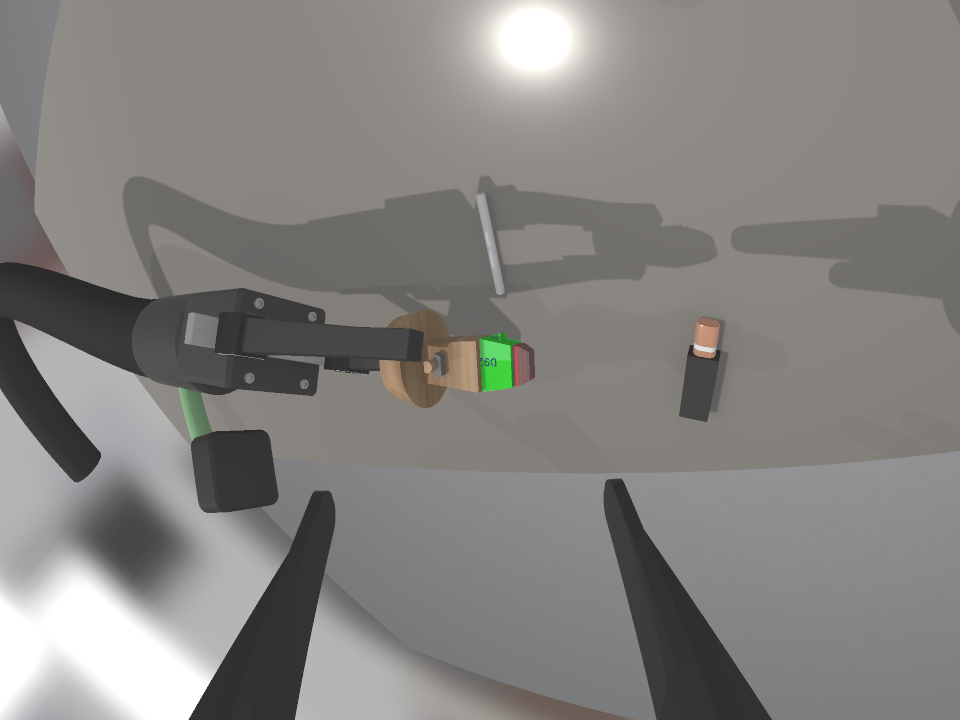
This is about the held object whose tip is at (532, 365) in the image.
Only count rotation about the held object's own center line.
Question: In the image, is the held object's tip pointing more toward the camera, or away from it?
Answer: toward

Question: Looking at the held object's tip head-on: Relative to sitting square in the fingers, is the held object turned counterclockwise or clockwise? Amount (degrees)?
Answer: counterclockwise, 18°

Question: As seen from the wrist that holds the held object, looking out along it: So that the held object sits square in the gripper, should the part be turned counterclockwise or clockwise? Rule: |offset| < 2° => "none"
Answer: counterclockwise

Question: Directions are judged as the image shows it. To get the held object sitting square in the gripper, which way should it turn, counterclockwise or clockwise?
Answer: clockwise
